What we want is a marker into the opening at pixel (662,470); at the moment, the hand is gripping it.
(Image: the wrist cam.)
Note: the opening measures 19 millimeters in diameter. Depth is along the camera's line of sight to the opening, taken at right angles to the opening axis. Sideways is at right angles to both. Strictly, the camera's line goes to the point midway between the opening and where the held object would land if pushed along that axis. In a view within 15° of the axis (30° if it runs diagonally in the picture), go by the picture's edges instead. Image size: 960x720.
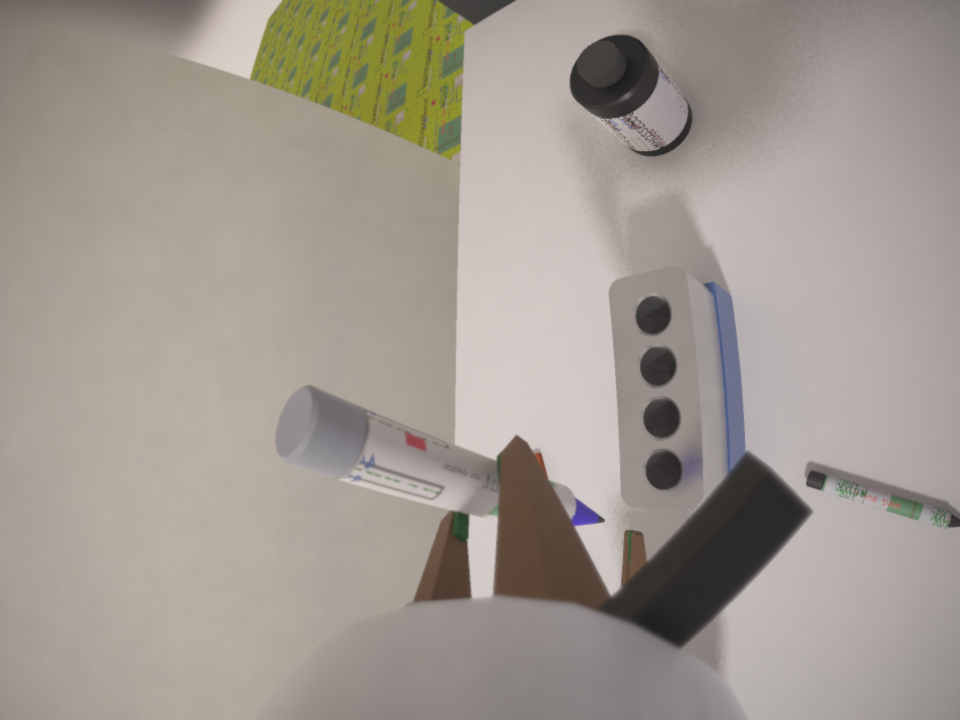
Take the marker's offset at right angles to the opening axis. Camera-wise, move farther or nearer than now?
Nearer
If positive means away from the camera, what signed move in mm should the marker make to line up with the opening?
-16 mm
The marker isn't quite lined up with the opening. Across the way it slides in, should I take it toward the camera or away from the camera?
toward
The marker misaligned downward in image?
Yes
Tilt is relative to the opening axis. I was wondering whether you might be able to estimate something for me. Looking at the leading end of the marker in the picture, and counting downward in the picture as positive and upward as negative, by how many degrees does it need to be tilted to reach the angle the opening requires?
-17°
